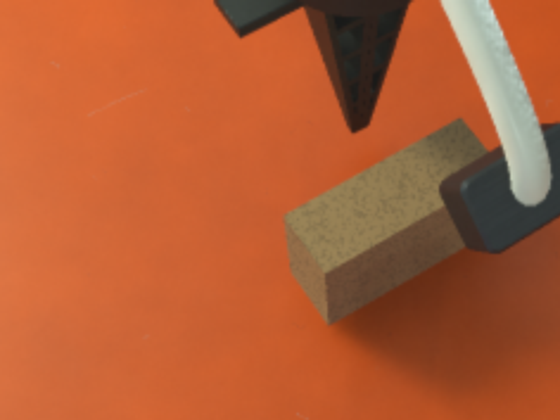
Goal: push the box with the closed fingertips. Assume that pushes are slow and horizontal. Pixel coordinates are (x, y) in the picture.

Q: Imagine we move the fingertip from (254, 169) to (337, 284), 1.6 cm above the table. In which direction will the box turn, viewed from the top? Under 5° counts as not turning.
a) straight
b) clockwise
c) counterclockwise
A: c

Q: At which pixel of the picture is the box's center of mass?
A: (393, 223)

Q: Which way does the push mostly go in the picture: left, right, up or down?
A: down
